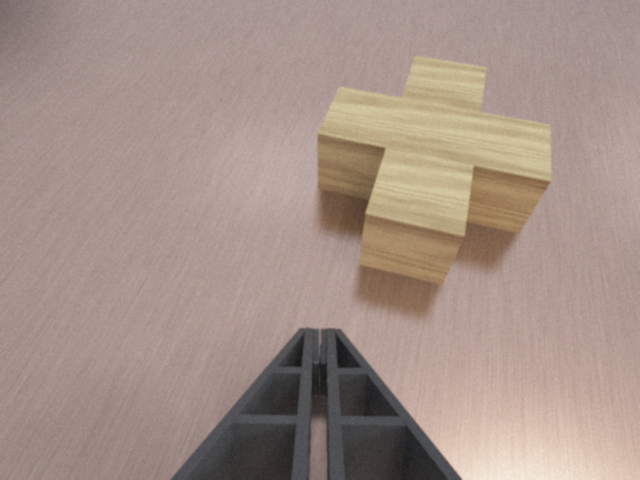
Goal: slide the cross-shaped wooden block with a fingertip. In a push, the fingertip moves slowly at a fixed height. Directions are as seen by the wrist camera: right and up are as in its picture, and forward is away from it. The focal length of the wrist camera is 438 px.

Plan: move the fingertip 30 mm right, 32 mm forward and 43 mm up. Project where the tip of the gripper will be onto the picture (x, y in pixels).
(403, 202)

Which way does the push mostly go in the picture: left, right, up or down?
up

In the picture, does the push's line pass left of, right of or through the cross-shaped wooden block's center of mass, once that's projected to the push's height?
Through it

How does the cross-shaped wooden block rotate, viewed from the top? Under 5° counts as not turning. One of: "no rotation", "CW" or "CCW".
no rotation
